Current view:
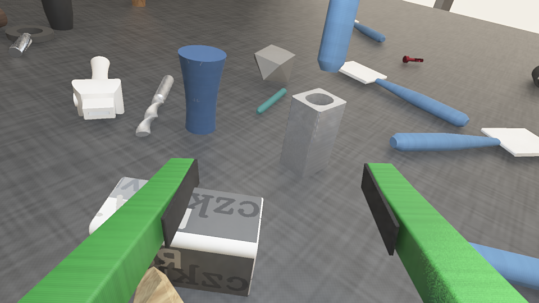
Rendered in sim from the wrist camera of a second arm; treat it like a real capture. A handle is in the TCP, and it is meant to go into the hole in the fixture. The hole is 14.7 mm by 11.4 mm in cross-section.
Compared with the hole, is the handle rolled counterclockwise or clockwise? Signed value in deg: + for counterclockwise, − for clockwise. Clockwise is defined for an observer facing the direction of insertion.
-14
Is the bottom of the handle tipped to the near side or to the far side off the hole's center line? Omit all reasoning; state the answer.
Near side
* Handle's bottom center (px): (328, 71)
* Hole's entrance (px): (319, 99)
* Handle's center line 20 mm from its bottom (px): (339, 21)
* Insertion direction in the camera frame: [-0.14, 0.82, 0.56]
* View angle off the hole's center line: 66°
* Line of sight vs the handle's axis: 85°
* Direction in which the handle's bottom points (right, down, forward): [-0.16, 0.92, 0.35]
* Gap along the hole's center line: 14.6 mm
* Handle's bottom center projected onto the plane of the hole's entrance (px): (321, 101)
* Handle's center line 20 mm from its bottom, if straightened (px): (340, 23)
